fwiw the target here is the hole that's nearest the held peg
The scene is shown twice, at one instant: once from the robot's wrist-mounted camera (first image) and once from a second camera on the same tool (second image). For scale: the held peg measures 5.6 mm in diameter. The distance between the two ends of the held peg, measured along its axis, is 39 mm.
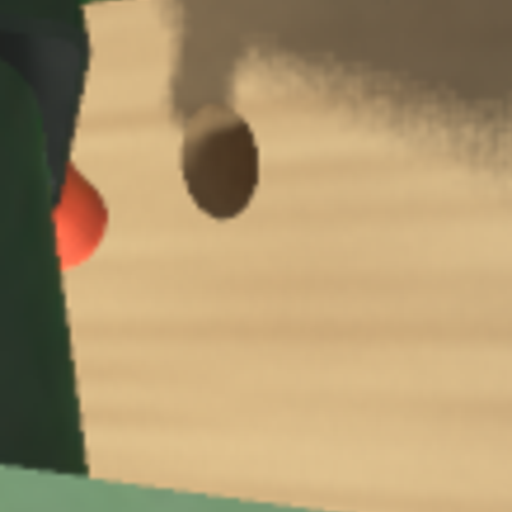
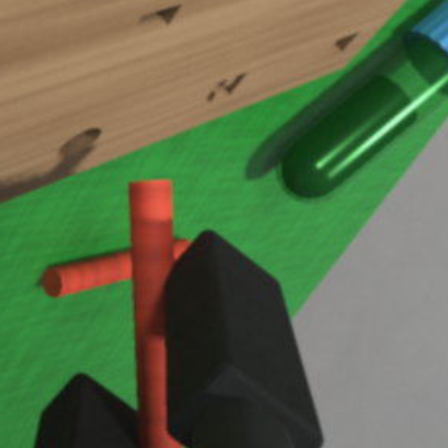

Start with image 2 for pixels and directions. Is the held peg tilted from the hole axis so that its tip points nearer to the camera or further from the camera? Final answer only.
nearer
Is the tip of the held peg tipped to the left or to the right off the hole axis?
right
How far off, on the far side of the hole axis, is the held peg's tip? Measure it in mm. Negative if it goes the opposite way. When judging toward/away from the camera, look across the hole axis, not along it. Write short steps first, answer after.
Image 2: tip at (149, 180), hole at (79, 143)
Image 1: tip at (67, 225), hole at (219, 161)
Let g be the gap along the axis, d the offset away from image 2's camera, and s the offset to the right in image 2
s ≈ 5.2 mm
In image 2 it looks 9.0 mm out along the axis: 0.95 g + 0.32 d - 0.01 s = 9.0
In image 1 it looks 3.7 mm across the axis (down is positive): -0.8 d + 0.6 s = 3.7
Solving: g = 9.8 mm, d = -0.7 mm
=> -0.7
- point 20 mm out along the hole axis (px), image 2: (157, 269)
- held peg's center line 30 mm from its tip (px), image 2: (159, 417)
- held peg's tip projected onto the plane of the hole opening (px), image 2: (111, 121)
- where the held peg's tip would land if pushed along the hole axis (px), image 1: (180, 223)
